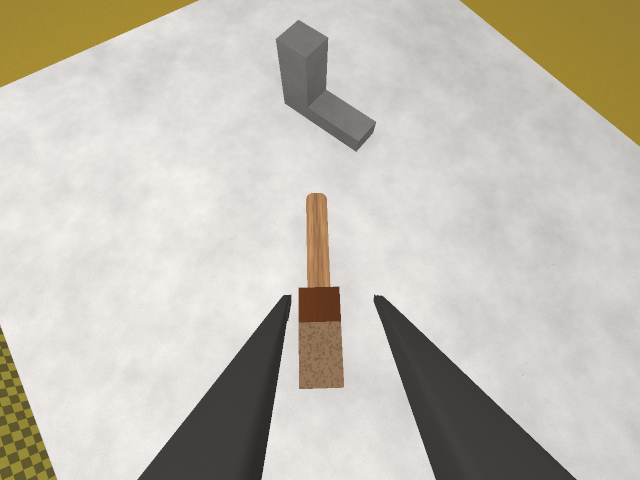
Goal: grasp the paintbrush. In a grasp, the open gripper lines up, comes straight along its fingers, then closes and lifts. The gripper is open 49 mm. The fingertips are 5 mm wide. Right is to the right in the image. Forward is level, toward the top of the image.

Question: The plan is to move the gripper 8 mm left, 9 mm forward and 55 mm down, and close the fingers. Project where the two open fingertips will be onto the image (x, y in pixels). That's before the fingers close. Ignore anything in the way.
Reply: (287, 293) and (348, 293)

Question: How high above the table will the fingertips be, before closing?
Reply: 7 mm

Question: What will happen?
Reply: It's held firmly, and lifts cleanly.

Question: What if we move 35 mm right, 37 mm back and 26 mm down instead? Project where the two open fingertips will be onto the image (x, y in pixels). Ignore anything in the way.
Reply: (348, 359) and (423, 359)

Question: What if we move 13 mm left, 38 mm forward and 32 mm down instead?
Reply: (279, 250) and (344, 250)

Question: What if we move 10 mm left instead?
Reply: (275, 297) and (357, 297)

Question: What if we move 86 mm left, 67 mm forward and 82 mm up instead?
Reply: (55, 96) and (184, 98)
